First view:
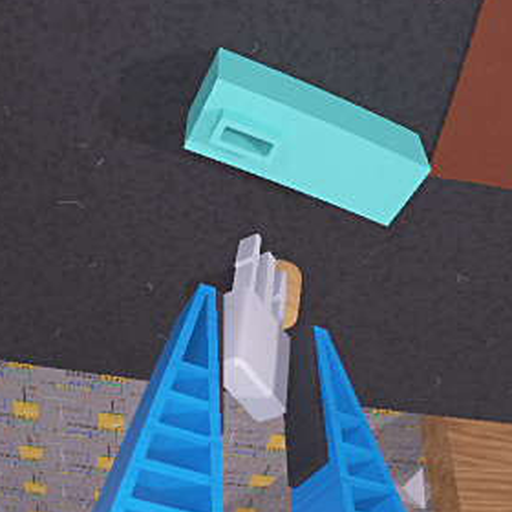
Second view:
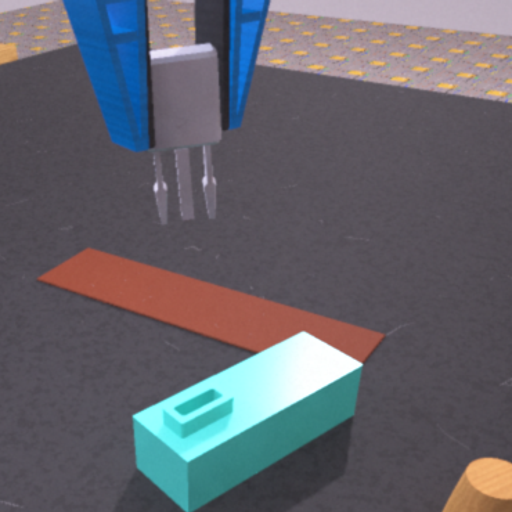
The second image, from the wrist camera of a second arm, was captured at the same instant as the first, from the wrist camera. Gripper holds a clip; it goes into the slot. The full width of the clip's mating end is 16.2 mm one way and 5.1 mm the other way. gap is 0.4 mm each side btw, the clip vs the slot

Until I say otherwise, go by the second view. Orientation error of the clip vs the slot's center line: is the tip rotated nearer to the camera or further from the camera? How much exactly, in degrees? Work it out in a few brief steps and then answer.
If it were straight, the clip would be seen about 67° from end-on
It's seen about 63° from end-on
Its back end leans 67 - 63 = 4° nearer to the camera, so its tip points further from the camera
Final answer: Further, 4°

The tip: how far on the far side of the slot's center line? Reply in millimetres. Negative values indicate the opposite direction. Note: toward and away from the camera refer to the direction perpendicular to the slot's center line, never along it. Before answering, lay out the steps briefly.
The second view: tip at [187, 217], slot at [198, 401]
The first view: tip at [263, 258], slot at [246, 141]
Let g be the gap along the axis, d the offset away from the second view's camera, and s the offset to the right in the second view
s ≈ -2.6 mm
In the second view it looks 50.5 mm out along the axis: 0.79 g + 0.61 d = 50.5
In the first view it looks 4.0 mm across the axis (right is positive): 0.9 d + 0.44 s = 4.0
Solving: g = 59.5 mm, d = 5.7 mm
Final answer: 5.7

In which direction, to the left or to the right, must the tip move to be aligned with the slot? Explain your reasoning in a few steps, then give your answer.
Tip at [187, 217], slot at [198, 401]
Gap along the axis ≈ 59.5 mm
Pushed straight in, it lands at [190, 391]
Its miss has a component of 8.1 px to the left
Scale that way ≈ 3.1 px/mm
Offset = 8.1 / 3.1 = 2.6 mm
Final answer: Right

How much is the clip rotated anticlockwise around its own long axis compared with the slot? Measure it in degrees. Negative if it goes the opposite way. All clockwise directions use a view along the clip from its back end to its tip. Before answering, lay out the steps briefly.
Across its tip, its midline runs from [161, 220] to [214, 213]
Matched to the slot, that would run from [166, 227] to [208, 207]
So it's rolled about 35° clockwise
Final answer: -35

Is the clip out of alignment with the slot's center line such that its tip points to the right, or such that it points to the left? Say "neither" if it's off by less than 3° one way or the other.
Right

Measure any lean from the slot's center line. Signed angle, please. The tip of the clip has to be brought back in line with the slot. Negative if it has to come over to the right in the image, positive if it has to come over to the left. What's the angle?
4°

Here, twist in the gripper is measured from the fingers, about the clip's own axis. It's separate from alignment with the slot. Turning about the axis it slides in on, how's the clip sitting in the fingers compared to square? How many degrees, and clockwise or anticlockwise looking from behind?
31 degrees clockwise
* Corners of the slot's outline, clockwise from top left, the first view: [225, 125], [274, 144], [266, 157], [218, 139]
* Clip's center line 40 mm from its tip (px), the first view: [249, 387]
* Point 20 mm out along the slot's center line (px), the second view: [198, 349]
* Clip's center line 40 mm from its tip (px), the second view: [173, 60]
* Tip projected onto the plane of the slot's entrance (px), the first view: [259, 128]

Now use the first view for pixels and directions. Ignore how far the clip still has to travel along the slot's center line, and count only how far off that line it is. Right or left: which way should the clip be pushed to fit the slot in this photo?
It should be pushed to the left.

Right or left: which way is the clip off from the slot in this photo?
It's off to the right.

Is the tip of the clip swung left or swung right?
It's swung right.
